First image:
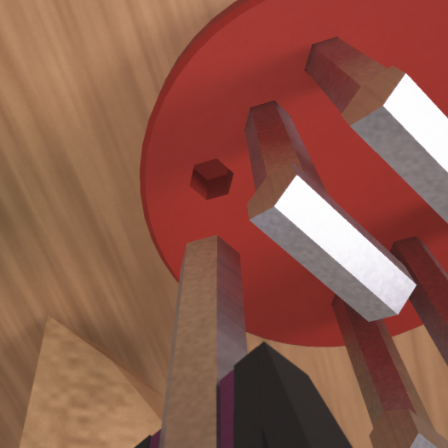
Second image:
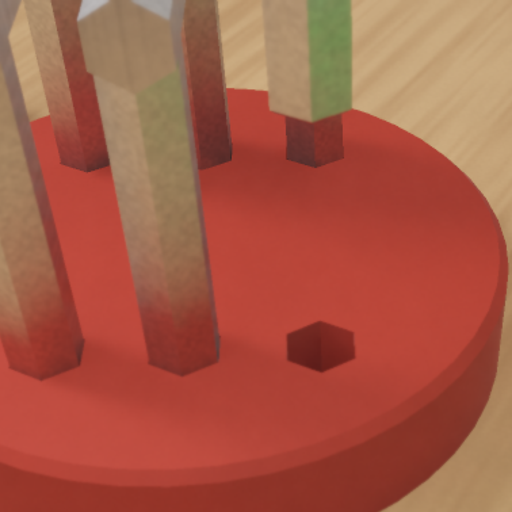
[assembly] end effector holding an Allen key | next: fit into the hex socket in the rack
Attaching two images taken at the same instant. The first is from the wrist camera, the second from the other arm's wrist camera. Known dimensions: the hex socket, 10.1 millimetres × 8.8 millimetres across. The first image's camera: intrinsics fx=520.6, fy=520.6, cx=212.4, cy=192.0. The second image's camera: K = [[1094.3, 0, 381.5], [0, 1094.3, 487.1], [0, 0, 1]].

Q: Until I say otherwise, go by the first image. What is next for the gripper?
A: It's lined up and straight, so push it straight in.
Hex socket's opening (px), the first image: (211, 179)
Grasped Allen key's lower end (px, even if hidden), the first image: (210, 259)
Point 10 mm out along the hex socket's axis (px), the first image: (211, 198)
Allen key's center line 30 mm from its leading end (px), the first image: (206, 406)
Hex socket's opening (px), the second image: (320, 346)
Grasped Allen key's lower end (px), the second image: (310, 102)
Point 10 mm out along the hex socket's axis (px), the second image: (318, 282)
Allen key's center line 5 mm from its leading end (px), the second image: (309, 56)
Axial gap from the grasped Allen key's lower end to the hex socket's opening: 33 mm
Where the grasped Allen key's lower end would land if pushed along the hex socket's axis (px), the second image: (320, 346)
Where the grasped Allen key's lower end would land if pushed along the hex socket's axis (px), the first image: (211, 179)
